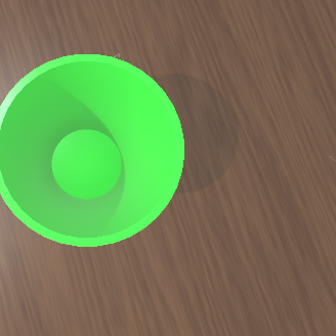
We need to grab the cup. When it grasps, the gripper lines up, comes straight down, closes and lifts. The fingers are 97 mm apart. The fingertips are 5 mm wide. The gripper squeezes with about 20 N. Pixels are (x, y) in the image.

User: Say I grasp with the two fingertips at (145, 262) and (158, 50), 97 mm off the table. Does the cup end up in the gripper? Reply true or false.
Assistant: false
